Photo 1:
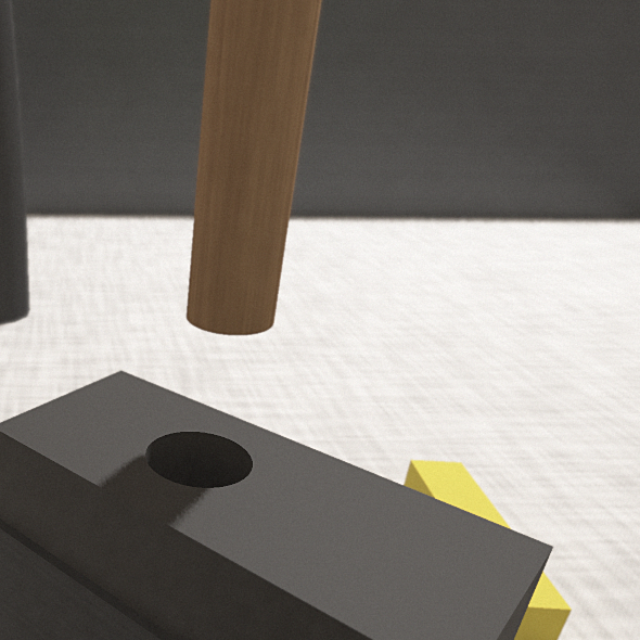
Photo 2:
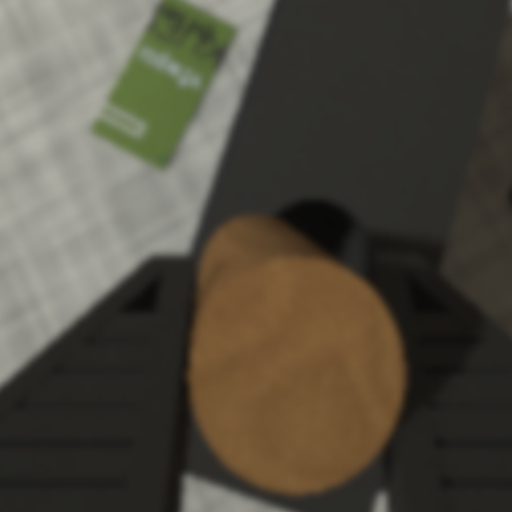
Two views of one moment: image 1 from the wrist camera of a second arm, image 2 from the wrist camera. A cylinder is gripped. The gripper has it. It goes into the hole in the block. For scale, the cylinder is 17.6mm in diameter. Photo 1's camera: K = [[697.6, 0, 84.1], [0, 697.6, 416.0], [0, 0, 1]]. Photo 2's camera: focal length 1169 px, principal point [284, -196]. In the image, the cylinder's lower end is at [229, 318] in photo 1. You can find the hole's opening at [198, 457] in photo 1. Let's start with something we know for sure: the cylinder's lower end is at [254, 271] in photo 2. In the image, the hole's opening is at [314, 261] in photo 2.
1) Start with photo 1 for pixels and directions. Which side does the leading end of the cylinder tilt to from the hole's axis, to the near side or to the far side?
far side

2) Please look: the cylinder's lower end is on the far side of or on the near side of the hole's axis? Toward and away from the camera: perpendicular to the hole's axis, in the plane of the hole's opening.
far side

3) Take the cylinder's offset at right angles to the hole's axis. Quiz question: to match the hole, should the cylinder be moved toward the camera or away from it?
Toward it

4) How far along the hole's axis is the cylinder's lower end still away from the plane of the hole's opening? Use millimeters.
27.0 mm

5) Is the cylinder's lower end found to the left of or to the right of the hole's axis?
right

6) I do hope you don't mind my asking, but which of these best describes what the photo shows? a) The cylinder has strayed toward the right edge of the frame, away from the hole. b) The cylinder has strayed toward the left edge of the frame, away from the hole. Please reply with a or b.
a

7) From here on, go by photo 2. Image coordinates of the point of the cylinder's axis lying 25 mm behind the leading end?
[260, 286]

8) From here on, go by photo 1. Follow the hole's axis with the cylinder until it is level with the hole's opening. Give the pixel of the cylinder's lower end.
[215, 434]

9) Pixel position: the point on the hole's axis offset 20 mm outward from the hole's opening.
[208, 370]

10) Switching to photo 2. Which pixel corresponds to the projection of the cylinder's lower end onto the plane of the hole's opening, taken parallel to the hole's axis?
[254, 260]

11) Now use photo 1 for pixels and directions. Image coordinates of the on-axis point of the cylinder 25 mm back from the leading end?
[243, 191]
